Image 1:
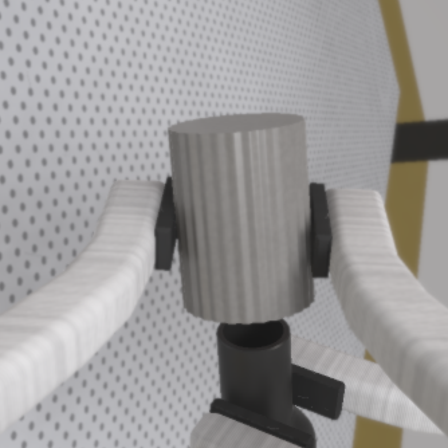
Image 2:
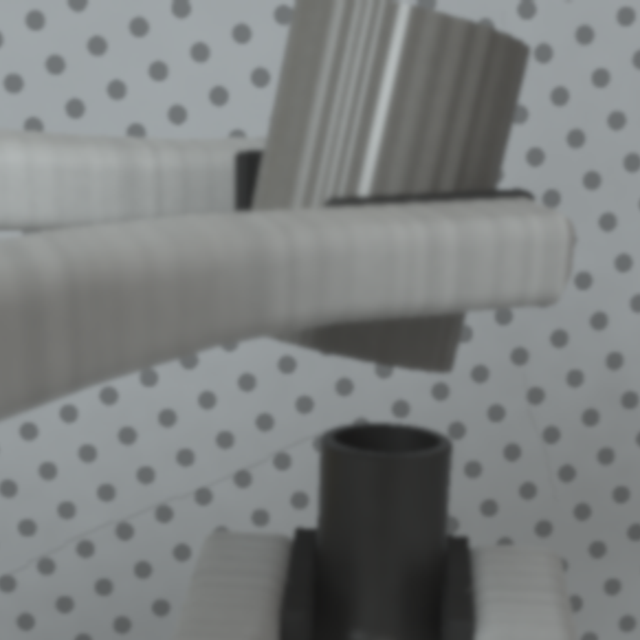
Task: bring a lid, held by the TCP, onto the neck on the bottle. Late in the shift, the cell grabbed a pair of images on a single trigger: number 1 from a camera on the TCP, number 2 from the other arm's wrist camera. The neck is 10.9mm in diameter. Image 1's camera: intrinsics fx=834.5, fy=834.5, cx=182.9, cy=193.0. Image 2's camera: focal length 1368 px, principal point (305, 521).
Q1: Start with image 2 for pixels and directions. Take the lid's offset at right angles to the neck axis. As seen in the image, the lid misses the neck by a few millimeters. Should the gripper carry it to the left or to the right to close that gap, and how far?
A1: To the right, 4.0 mm

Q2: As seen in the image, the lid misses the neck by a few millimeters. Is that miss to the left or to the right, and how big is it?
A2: To the left, 4.0 mm

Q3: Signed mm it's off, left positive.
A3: 4.0 mm

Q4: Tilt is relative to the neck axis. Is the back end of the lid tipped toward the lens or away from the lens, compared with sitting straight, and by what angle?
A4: Away from the lens, 6.4°

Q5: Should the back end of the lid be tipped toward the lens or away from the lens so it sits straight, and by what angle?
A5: Toward the lens, 6.4°

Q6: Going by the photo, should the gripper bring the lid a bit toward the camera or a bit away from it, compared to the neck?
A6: A bit away from the camera, 1.5 mm.

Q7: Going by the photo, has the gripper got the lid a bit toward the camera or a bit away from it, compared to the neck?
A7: A bit toward the camera, 1.5 mm.

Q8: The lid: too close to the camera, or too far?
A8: Too close

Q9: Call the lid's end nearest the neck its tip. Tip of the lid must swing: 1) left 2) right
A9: 2

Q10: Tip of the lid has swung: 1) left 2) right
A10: 1
